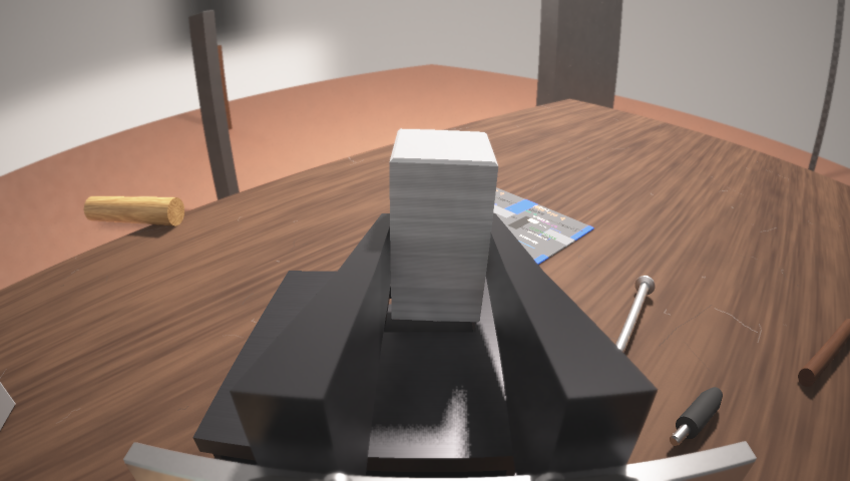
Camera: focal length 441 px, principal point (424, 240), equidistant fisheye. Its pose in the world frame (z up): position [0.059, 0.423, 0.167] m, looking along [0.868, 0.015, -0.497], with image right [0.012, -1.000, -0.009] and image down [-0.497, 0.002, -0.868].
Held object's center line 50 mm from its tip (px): (441, 192)
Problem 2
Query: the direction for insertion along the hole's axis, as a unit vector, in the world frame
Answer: [-0.11, 0.00, -0.99]
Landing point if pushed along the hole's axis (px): (435, 304)
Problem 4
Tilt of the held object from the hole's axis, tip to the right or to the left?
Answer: Left
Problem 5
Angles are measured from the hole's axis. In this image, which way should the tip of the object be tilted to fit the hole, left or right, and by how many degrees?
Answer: Right, 2 degrees
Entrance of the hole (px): (428, 307)
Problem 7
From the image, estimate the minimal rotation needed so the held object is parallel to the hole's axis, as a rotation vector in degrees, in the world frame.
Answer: [-2, 8, 0]
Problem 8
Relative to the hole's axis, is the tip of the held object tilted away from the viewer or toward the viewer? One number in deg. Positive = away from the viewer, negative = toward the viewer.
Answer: 8
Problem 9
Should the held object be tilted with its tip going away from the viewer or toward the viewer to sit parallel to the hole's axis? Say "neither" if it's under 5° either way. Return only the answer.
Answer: Toward
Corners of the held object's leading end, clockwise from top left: (400, 272), (471, 275), (476, 322), (394, 319)
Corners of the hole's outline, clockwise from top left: (389, 286), (468, 286), (475, 331), (381, 331)
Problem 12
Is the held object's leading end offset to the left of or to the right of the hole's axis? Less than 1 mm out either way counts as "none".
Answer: Right
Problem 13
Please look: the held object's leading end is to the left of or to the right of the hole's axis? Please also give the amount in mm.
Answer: Right, 3.1 mm
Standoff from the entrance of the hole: 4.7 mm
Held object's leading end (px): (435, 295)
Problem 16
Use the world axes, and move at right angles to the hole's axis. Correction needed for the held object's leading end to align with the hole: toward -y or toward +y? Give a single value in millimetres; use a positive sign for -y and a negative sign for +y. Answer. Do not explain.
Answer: -3.1
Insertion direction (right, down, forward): [0.01, 0.92, 0.39]
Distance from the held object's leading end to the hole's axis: 3.7 mm
